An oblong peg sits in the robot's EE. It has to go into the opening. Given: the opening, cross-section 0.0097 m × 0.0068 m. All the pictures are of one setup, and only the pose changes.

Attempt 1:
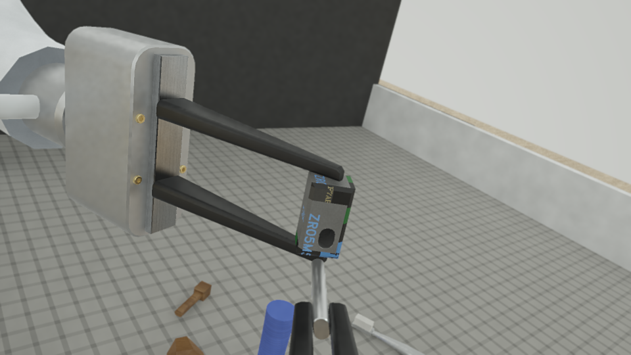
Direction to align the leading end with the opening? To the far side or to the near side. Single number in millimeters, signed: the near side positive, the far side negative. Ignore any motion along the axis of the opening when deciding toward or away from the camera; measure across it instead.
7.2
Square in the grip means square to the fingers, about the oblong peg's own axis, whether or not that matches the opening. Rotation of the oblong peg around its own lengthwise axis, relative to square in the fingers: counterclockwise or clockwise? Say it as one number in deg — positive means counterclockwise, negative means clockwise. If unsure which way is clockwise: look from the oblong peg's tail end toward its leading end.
9.1
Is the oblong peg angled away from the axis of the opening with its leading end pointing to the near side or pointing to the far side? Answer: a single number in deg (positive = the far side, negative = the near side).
5.9
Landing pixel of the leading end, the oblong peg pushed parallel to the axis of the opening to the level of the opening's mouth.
[315, 255]

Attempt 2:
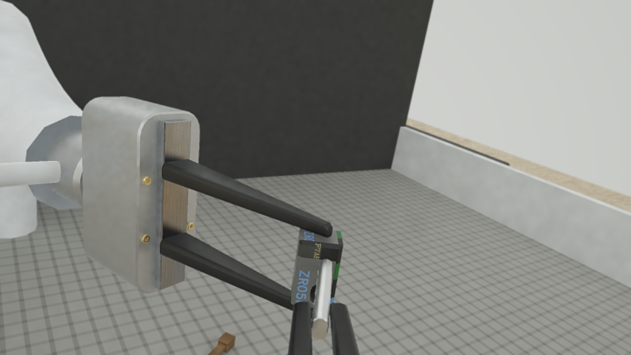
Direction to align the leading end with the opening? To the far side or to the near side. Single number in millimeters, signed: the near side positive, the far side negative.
-15.3
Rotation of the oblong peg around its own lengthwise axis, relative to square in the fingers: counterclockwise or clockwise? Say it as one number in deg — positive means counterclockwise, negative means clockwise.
-7.0
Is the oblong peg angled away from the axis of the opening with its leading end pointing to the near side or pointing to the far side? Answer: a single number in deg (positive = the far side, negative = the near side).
0.6
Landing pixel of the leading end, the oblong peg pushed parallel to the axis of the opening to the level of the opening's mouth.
[324, 262]

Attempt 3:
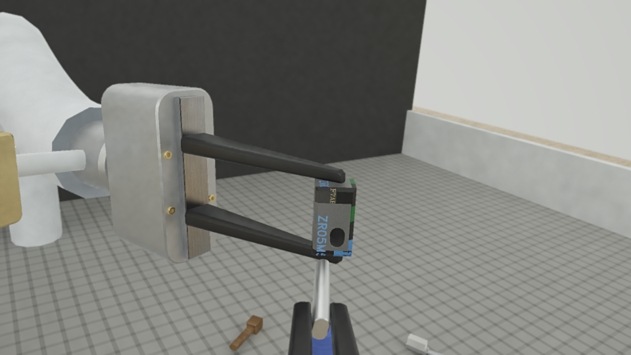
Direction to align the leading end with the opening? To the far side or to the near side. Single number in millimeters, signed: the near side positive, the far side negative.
1.7
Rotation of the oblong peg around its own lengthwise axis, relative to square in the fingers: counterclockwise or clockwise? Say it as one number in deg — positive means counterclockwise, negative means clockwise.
-12.7
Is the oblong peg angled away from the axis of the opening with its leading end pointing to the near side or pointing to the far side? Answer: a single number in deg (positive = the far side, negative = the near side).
0.5
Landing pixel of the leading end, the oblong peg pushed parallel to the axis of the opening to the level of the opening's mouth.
[320, 243]

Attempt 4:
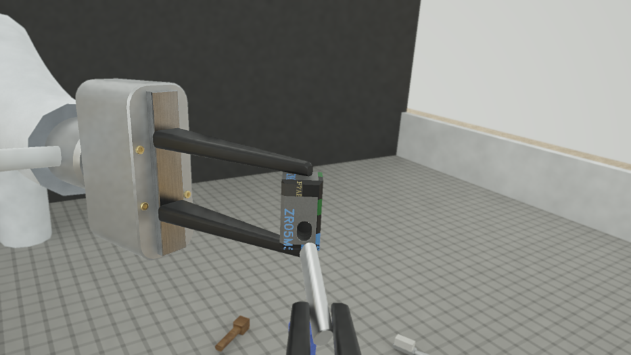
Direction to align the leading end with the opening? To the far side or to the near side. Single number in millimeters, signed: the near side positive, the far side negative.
-2.1
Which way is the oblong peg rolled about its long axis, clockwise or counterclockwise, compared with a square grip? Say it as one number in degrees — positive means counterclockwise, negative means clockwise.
-23.6
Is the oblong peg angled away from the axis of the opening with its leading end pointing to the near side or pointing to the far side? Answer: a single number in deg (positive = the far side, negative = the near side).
-17.6
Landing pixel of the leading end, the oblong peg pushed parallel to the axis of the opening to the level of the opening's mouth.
[307, 227]

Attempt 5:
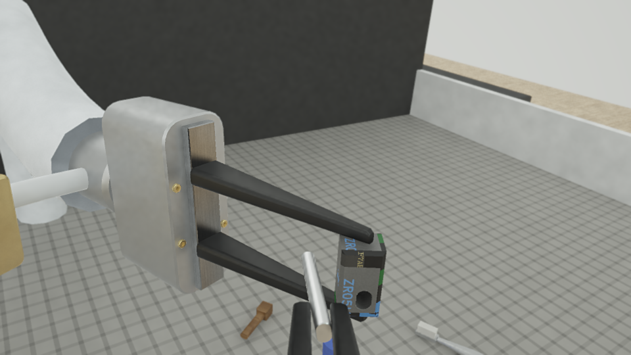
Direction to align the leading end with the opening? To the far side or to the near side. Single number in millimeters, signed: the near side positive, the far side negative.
-23.3
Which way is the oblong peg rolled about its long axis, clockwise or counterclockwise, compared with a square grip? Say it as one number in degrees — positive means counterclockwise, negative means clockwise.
8.9
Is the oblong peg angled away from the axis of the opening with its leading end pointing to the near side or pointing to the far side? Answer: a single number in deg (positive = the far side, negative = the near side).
-1.1
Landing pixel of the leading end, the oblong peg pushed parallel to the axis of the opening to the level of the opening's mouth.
[308, 259]

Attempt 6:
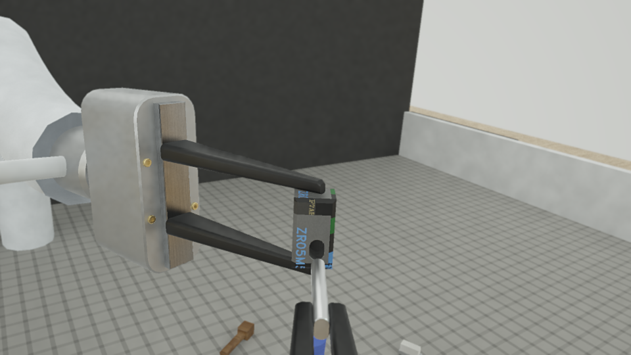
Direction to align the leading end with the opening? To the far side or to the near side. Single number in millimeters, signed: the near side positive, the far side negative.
0.0
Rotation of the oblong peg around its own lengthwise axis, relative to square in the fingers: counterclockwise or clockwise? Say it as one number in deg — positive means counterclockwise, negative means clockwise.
0.0
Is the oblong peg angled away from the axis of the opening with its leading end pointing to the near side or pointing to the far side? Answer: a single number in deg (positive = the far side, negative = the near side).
0.0
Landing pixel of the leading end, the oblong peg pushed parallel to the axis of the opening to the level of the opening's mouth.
[316, 250]
